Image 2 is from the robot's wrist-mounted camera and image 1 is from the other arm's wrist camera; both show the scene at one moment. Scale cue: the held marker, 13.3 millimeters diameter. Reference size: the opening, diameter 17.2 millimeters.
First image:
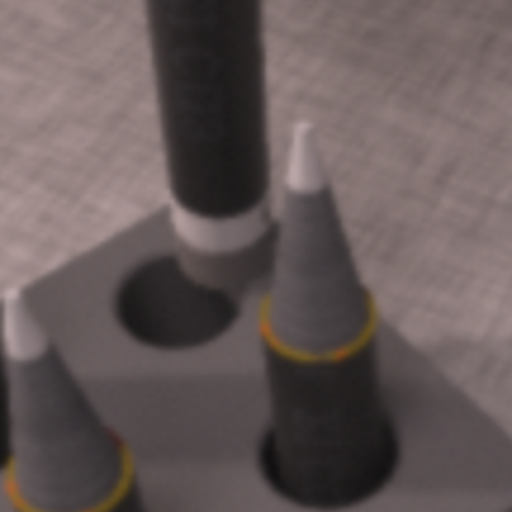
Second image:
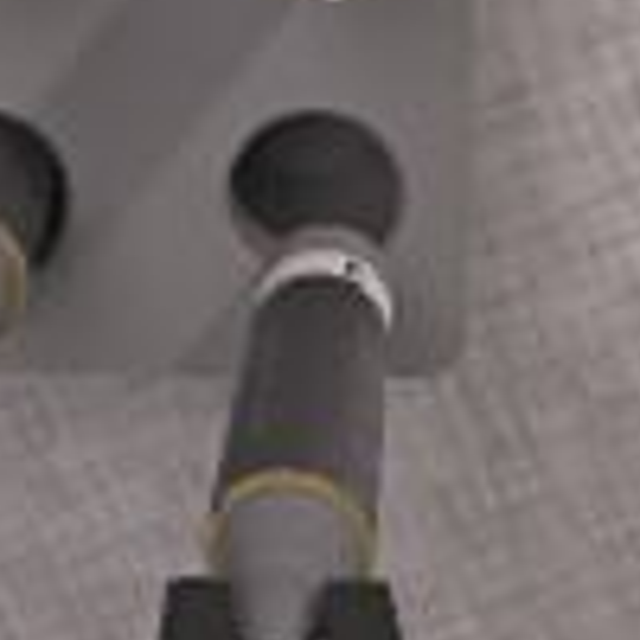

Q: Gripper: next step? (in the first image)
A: Tilt the held marker's rear end 4 degrees to the far side, pivoting on its leading end. Shift the held marker 0.0072 m left and 0.0054 m to the near side. Then push it straight in.
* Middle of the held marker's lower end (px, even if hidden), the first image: (226, 255)
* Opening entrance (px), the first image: (179, 296)
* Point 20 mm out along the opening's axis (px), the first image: (159, 191)
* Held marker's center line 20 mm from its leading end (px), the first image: (217, 156)
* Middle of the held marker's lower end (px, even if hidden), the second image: (327, 286)
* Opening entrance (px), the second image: (313, 198)
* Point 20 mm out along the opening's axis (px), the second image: (319, 262)
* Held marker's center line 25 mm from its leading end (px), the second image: (314, 374)
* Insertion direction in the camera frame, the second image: [0.04, -0.22, 0.98]
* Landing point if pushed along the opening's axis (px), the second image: (327, 284)
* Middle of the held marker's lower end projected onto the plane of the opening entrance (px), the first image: (227, 258)

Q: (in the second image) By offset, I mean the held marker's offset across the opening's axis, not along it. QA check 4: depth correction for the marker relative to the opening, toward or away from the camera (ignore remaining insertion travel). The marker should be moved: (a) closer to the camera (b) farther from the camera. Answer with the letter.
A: a

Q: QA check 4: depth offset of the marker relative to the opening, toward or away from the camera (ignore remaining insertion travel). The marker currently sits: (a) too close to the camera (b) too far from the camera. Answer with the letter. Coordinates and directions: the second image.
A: b
